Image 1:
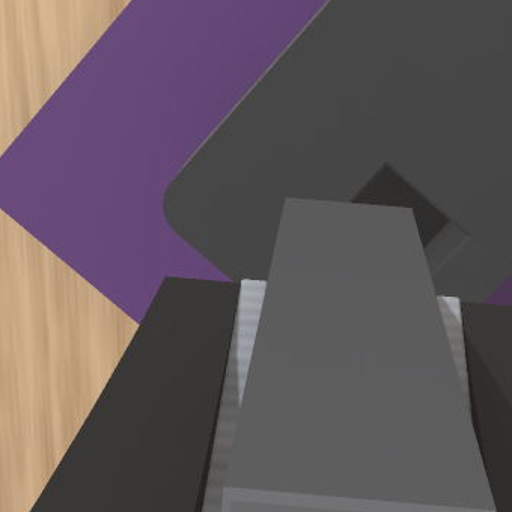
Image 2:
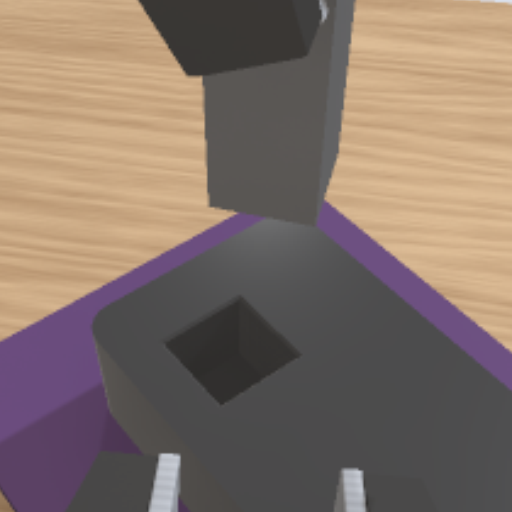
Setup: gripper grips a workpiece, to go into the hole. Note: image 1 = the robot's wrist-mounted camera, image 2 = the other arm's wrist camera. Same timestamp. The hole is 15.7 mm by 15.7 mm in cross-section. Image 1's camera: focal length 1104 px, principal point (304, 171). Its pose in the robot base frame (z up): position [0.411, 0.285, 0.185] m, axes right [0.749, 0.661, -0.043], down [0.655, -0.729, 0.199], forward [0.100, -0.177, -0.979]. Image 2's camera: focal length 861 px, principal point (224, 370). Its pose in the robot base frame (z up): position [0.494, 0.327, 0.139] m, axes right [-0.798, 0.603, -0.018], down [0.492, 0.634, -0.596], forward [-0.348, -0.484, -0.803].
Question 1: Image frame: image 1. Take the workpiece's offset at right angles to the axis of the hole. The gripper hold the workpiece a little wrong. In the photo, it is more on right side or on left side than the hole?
Left side

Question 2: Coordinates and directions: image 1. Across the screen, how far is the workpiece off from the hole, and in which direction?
7 mm to the left

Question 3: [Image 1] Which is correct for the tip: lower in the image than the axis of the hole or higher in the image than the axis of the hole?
Higher

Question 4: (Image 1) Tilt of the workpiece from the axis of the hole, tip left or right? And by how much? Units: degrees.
0.7 degrees left

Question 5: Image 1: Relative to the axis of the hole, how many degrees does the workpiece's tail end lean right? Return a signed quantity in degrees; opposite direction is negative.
+0.7
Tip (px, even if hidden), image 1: (343, 262)
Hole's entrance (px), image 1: (390, 240)
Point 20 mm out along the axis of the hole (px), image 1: (396, 280)
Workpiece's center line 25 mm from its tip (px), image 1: (344, 334)
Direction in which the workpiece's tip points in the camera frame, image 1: [0.03, -0.20, 0.98]
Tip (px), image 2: (274, 183)
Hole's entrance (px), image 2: (230, 348)
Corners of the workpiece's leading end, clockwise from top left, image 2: (240, 143), (333, 159), (312, 226), (213, 207)
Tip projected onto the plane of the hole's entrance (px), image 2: (269, 321)
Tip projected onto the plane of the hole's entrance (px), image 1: (344, 204)
